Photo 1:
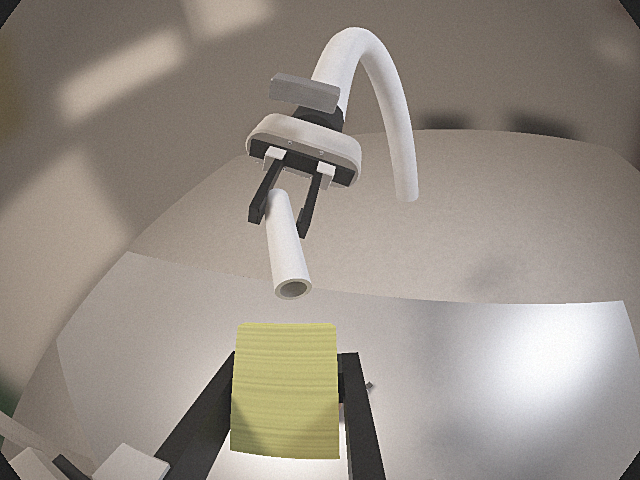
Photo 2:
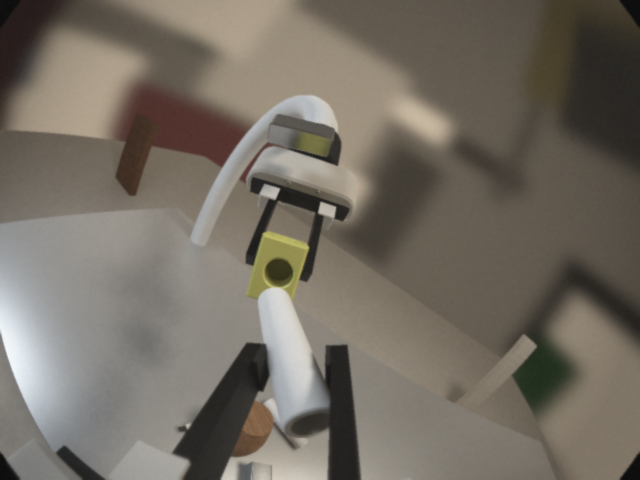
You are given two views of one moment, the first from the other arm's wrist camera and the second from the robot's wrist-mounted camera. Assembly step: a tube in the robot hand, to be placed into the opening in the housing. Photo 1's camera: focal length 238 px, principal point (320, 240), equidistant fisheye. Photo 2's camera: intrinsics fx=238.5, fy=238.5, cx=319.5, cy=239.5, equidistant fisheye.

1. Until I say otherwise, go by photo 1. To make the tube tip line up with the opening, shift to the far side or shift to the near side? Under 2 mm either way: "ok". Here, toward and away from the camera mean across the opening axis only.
near side
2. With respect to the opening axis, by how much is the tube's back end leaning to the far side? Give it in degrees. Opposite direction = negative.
10
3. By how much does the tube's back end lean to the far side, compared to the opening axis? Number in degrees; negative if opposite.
10
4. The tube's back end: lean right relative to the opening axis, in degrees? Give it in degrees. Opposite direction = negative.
-12
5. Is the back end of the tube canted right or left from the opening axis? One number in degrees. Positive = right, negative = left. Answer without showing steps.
-12
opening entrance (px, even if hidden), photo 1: (291, 337)
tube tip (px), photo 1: (293, 289)
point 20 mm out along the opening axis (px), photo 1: (292, 301)
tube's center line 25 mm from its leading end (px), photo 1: (287, 259)
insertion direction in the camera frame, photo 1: [0.01, 0.81, -0.59]
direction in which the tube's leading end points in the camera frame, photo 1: [0.24, 0.69, -0.69]
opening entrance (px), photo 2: (278, 273)
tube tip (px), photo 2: (274, 302)
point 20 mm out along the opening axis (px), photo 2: (277, 278)
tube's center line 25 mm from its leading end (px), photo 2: (279, 322)
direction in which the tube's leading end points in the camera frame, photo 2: [-0.30, -0.26, 0.92]
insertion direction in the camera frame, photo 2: [-0.12, -0.06, 0.99]
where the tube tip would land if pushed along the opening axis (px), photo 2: (276, 289)
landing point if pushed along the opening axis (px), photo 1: (291, 342)
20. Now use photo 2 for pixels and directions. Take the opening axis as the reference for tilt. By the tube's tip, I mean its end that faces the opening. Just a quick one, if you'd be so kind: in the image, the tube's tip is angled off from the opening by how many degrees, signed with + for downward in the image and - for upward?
-12°
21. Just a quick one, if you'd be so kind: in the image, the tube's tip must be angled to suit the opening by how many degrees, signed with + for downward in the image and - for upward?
+12°
